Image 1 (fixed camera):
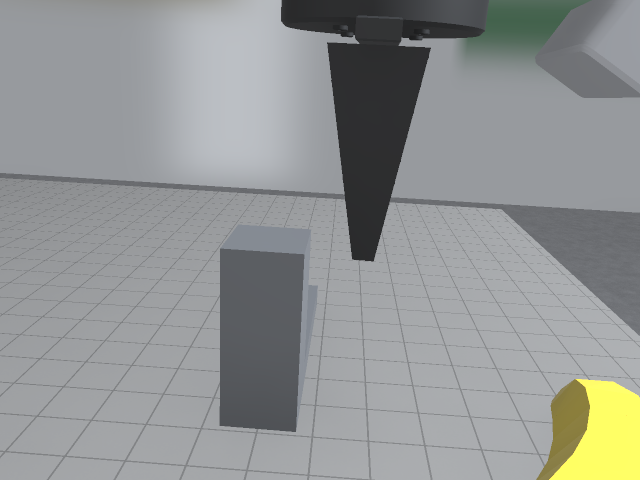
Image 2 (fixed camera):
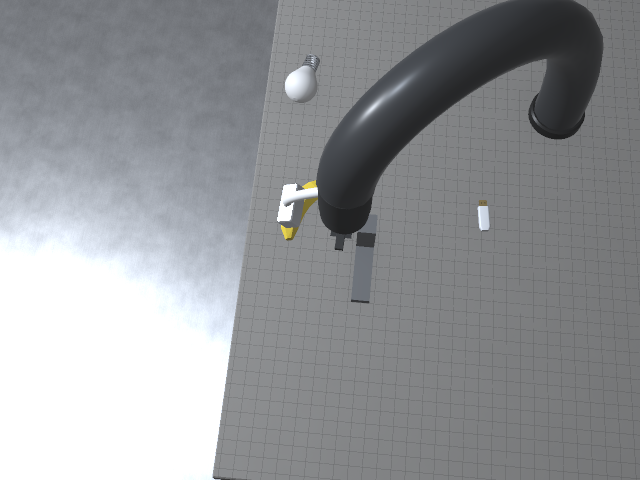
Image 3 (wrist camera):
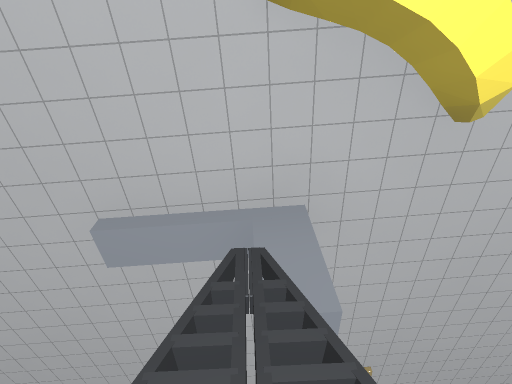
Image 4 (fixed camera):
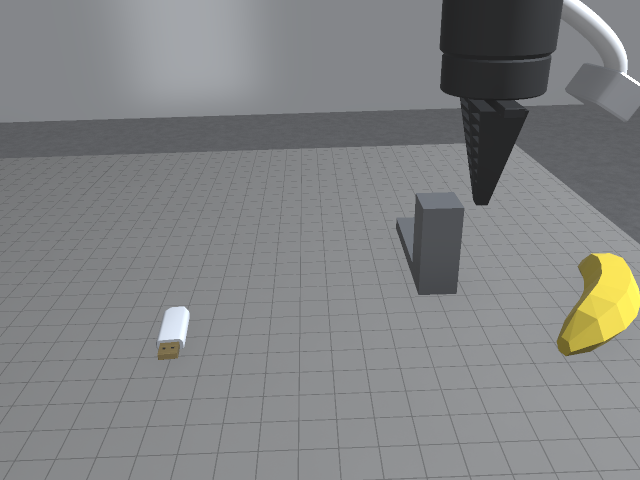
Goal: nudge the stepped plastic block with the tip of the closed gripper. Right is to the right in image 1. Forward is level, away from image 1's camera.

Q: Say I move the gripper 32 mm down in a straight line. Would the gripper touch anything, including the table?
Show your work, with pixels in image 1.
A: Path of the gripper's tip: (363, 255) to (357, 330)
Height above the table: 58 mm to 27 mm
Nothing is in the way.
Answer: No
